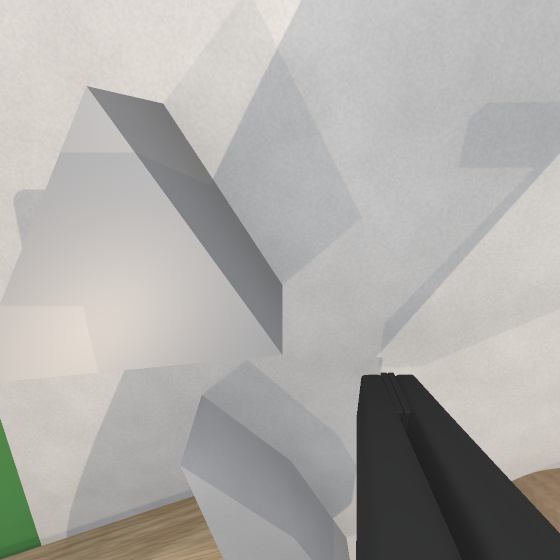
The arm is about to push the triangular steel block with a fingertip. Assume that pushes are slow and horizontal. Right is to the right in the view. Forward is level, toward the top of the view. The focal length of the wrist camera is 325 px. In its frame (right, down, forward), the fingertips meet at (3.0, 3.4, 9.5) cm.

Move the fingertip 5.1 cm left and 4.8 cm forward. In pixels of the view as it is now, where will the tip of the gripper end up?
(191, 236)

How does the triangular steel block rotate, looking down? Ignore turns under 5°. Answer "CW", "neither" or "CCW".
CCW
